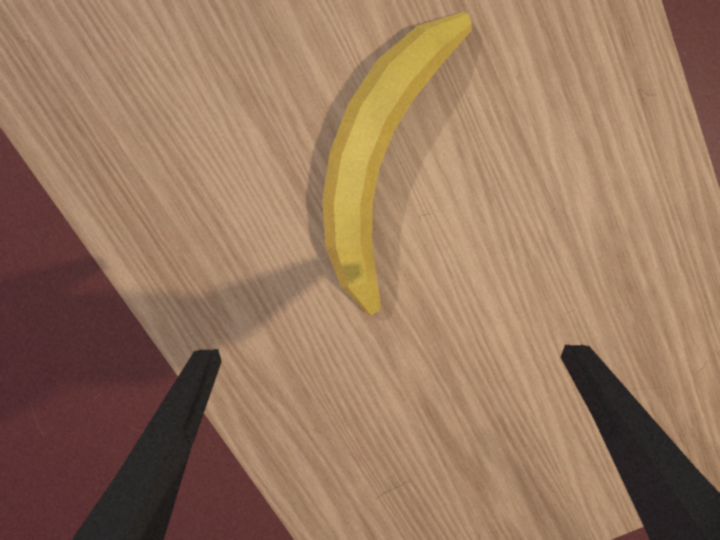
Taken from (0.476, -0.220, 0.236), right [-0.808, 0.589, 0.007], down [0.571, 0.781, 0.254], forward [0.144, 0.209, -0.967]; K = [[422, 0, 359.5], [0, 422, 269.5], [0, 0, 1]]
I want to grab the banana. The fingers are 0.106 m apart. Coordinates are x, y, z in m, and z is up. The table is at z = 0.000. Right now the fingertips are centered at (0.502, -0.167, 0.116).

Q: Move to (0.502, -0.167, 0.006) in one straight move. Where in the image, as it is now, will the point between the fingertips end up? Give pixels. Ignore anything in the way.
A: (376, 265)

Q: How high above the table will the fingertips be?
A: 0.006 m

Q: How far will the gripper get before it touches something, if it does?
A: All the way

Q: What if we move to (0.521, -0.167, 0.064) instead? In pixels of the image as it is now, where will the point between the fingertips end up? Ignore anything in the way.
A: (344, 323)

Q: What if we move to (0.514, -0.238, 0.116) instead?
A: (210, 187)

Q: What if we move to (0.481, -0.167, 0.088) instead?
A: (432, 287)

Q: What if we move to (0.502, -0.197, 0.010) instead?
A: (343, 223)

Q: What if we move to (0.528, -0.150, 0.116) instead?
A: (354, 434)

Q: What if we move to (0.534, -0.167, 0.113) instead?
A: (310, 402)

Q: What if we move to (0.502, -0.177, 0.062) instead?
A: (367, 278)
